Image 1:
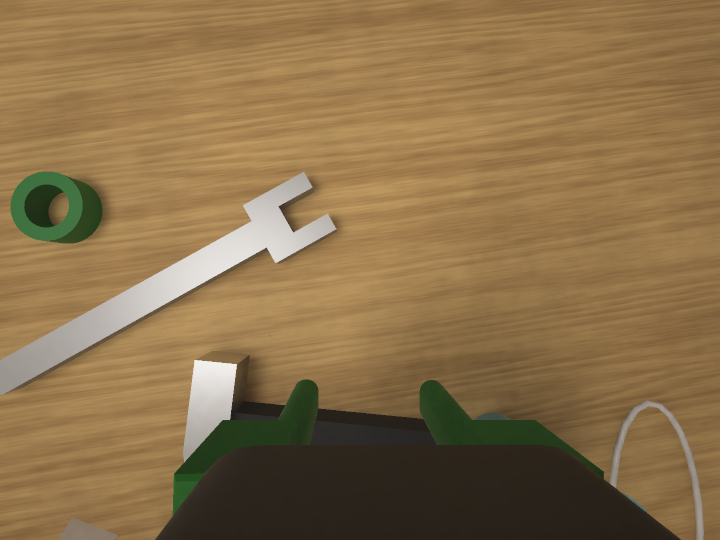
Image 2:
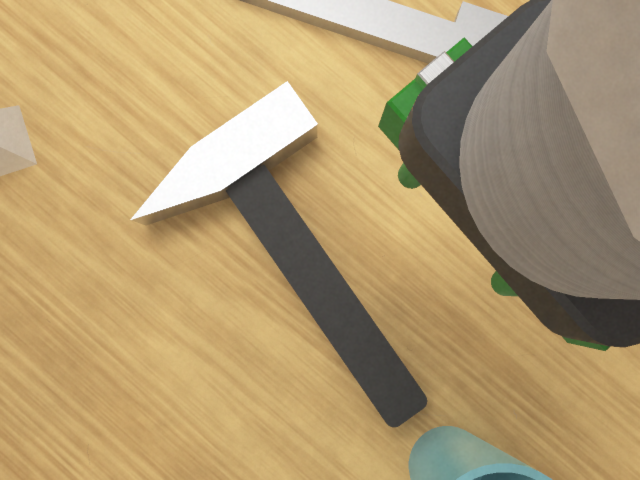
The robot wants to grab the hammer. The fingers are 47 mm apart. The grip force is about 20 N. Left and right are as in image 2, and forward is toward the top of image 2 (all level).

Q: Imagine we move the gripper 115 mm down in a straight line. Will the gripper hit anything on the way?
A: Yes
